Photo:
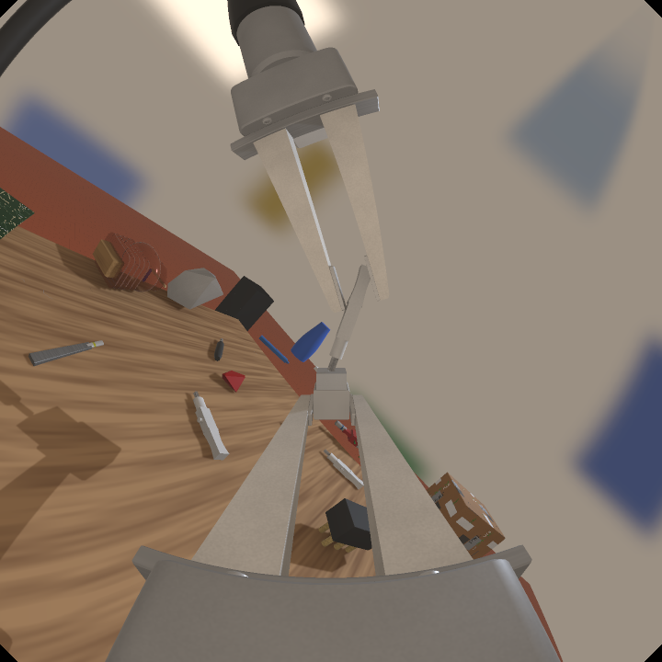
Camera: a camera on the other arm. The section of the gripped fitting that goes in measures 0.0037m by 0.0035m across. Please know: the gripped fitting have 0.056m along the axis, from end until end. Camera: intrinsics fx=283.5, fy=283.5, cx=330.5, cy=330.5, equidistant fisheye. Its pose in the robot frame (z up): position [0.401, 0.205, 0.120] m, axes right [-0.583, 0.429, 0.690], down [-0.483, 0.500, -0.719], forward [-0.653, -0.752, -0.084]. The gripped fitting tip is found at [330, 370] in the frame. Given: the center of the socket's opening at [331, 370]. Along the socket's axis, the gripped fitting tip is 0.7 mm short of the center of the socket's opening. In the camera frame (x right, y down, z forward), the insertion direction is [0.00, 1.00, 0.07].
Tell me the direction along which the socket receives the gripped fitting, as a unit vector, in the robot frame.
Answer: [-0.53, 0.45, -0.72]
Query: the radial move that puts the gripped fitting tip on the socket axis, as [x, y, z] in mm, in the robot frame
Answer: [-2.0, -1.9, 0.3]
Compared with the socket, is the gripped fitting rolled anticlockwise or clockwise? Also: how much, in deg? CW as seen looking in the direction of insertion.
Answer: Can't tell exactly from this view: probably between 35 degrees clockwise and 29 degrees anticlockwise. I'd look again from closer, or from another side.
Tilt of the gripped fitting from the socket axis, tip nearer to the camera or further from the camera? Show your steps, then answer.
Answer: If it were straight, the gripped fitting would be seen about 78° from end-on
It's seen about 83° from end-on
Its rear end leans 83 - 78 = 5° further from the camera, so its tip points nearer to the camera
Final answer: Nearer
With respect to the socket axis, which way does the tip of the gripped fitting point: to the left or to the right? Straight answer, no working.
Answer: Left
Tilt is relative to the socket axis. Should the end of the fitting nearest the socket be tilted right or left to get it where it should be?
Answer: right
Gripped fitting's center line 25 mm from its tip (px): [347, 324]
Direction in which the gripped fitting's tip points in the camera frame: [-0.34, 0.94, 0.00]
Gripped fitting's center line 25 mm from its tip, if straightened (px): [330, 321]
